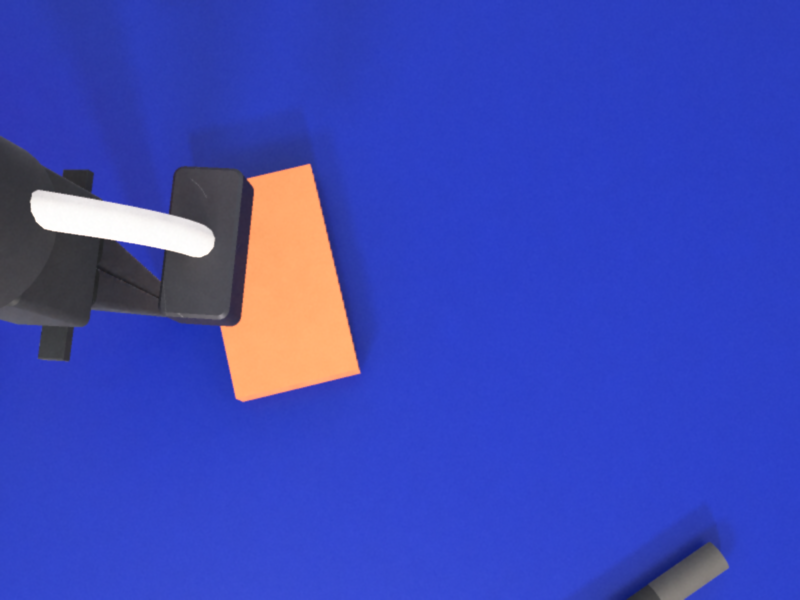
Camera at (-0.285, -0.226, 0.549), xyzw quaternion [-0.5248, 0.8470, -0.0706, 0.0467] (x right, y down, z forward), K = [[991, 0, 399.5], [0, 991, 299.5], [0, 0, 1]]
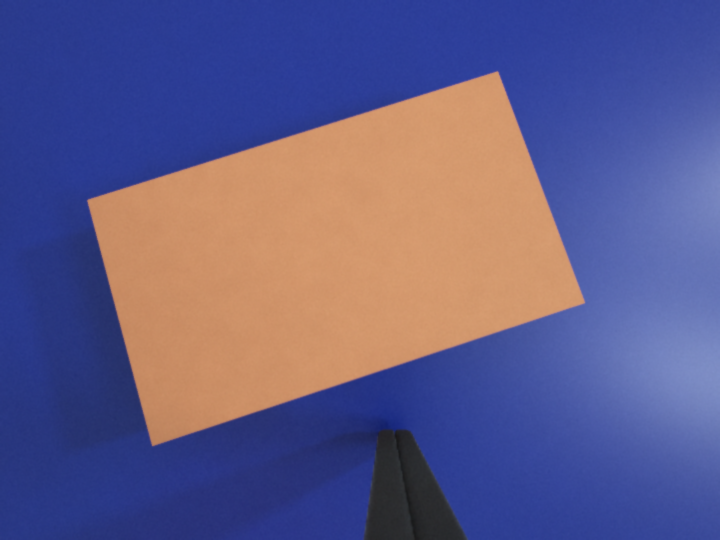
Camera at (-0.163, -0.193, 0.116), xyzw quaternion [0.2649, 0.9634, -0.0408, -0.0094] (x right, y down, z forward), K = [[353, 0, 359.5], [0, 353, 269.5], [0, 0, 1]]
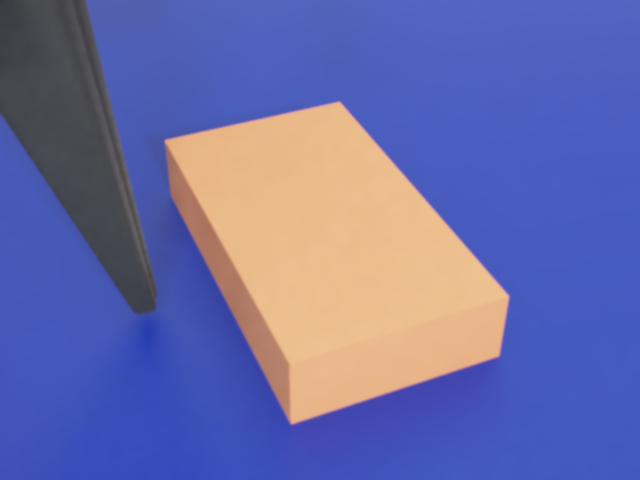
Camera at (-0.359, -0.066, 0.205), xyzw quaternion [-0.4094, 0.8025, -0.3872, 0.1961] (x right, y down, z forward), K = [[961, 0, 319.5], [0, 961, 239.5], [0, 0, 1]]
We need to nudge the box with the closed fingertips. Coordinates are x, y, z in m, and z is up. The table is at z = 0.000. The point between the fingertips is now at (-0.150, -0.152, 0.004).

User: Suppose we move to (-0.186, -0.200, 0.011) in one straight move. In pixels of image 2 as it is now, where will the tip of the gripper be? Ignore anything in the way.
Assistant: (416, 240)

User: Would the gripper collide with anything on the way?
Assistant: Yes
